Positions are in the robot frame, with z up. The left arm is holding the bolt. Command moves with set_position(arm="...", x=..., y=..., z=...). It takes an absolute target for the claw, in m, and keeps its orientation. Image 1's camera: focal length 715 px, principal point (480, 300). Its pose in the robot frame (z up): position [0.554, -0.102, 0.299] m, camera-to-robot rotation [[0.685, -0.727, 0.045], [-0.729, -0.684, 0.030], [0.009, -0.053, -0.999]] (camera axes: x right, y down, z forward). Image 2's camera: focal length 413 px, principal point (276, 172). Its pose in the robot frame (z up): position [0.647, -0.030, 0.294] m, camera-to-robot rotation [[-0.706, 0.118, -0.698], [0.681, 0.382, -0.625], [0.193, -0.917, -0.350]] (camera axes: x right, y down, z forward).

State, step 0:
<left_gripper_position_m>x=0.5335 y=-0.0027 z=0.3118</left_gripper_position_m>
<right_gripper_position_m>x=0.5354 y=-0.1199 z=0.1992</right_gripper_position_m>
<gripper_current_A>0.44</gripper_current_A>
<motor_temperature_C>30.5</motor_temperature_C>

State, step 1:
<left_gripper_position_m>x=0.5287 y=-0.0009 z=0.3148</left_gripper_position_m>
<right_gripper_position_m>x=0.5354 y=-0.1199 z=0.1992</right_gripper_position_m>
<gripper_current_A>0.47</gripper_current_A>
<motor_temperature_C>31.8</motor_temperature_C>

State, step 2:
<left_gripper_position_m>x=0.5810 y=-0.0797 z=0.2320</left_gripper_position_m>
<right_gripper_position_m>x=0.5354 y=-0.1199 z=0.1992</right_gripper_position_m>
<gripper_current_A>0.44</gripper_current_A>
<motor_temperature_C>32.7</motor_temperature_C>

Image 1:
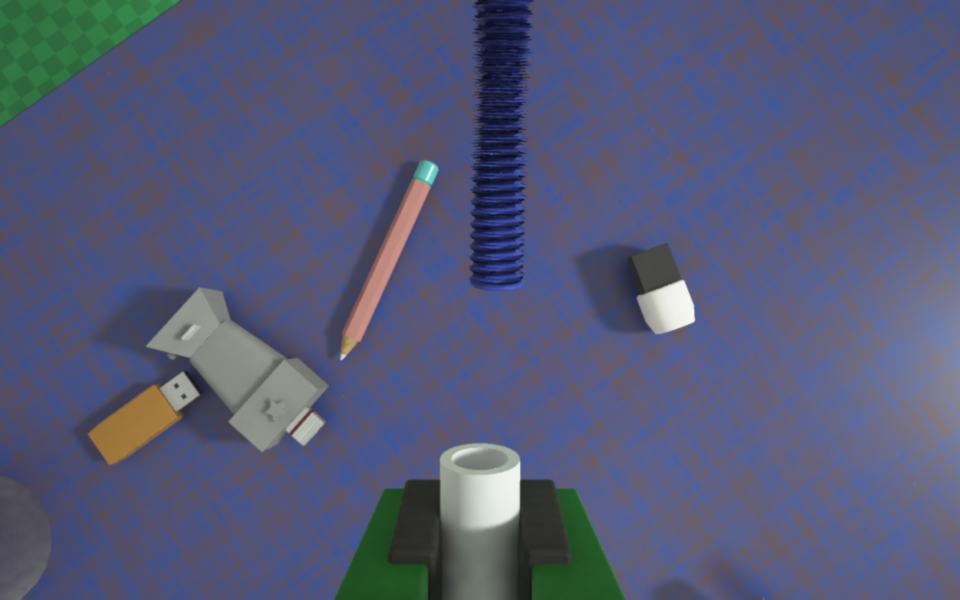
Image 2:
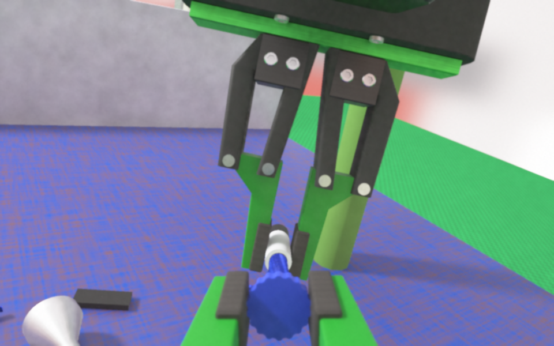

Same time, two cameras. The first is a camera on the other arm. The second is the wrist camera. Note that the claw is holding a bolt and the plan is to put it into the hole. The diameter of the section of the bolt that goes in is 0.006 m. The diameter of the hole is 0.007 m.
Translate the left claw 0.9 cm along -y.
set_position(arm="left", x=0.5810, y=-0.0887, z=0.2320)
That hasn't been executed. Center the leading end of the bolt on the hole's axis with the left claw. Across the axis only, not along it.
set_position(arm="left", x=0.5811, y=-0.0773, z=0.2245)
